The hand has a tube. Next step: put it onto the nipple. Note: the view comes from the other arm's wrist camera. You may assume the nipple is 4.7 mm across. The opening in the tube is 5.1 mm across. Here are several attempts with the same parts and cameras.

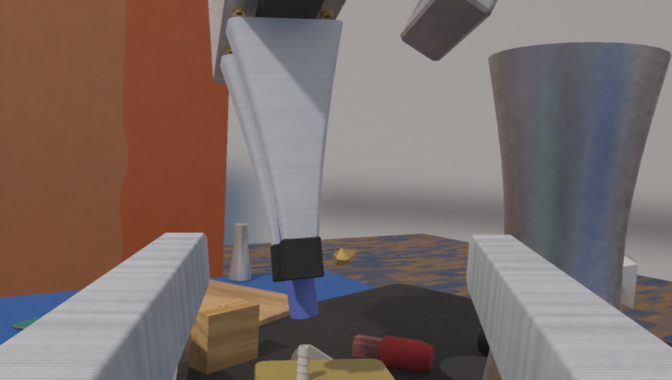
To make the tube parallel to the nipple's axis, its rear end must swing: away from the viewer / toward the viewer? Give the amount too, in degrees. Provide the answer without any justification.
0.3° away
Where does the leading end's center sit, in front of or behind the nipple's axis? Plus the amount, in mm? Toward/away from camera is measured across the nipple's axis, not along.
1.1 mm behind
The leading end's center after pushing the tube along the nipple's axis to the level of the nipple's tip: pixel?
(303, 345)

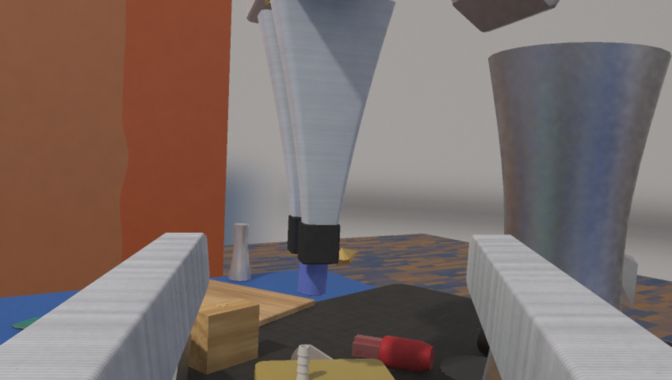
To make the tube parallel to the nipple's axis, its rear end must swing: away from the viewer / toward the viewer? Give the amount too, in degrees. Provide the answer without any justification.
2.3° away
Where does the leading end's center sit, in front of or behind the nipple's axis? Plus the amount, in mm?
4.7 mm behind
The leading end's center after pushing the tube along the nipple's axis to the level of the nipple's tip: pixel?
(309, 342)

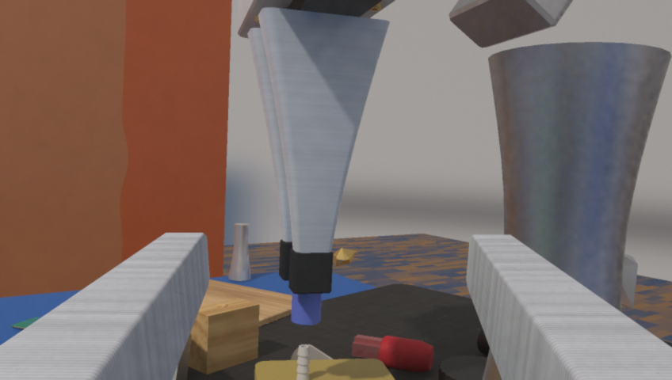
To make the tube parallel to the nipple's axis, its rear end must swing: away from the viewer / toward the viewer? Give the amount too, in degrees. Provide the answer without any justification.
0.0°
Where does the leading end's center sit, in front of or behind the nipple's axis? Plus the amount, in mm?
4.3 mm in front
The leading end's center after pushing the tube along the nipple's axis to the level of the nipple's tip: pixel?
(304, 350)

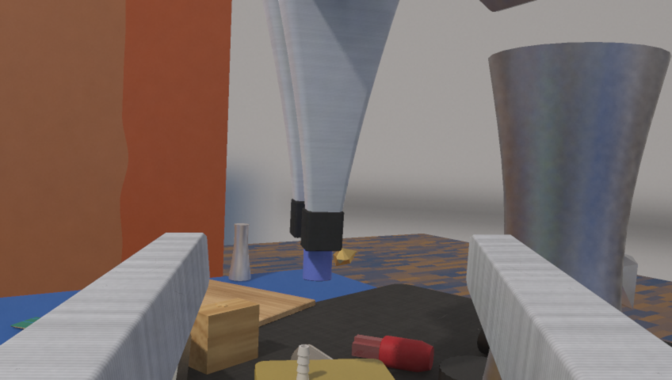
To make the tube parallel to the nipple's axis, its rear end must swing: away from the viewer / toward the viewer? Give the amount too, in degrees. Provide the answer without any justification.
4.0° toward
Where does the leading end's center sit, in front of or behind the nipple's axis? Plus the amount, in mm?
1.8 mm behind
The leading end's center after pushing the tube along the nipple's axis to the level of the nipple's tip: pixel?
(314, 345)

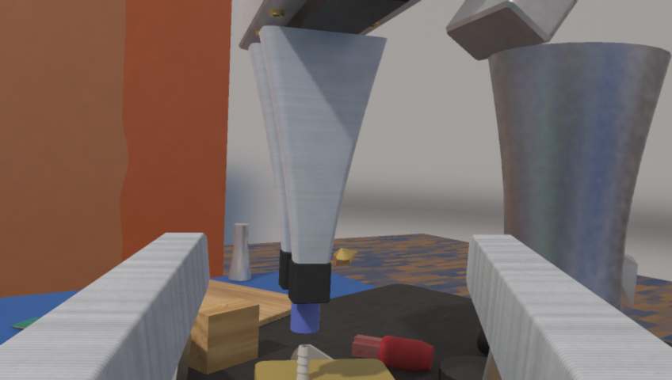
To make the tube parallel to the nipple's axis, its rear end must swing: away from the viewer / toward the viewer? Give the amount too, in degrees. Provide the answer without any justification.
0.0°
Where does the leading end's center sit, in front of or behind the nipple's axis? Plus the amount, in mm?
0.0 mm
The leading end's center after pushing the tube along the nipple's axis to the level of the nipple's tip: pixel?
(304, 346)

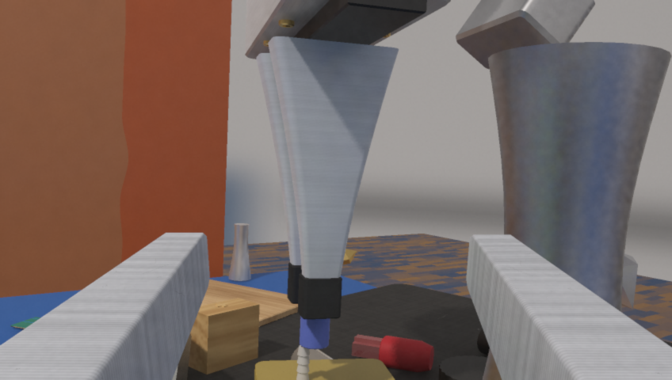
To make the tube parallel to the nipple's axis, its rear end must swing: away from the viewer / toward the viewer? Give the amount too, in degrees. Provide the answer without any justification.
0.4° away
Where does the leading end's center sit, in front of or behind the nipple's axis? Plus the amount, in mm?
4.1 mm in front
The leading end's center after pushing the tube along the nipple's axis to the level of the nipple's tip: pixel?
(313, 350)

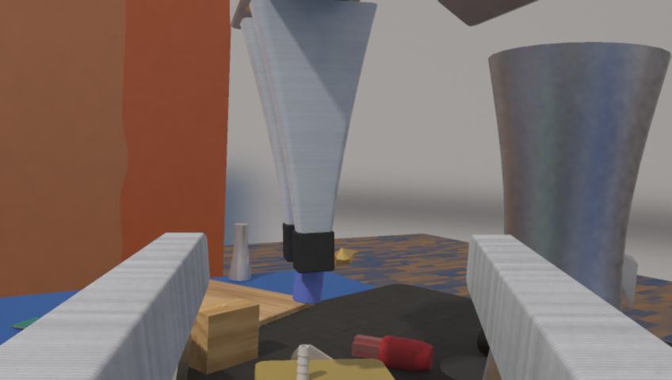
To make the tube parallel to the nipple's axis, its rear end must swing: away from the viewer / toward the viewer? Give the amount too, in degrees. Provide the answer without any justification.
0.0°
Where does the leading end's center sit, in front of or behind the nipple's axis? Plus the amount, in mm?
2.5 mm behind
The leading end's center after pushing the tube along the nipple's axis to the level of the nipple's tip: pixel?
(304, 344)

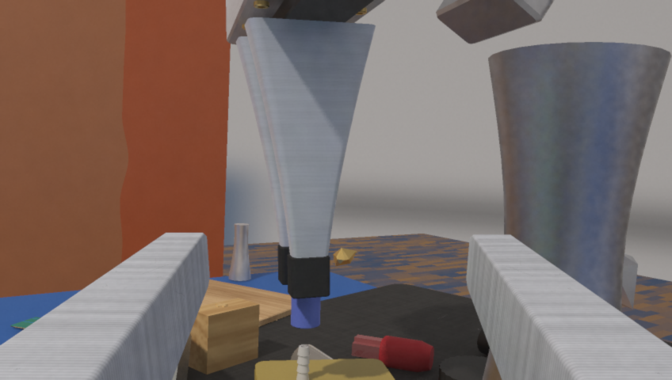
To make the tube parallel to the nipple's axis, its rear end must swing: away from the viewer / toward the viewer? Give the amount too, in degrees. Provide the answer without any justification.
0.0°
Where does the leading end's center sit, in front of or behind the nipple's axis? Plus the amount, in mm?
2.1 mm in front
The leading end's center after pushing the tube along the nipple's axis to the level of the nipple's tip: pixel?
(304, 348)
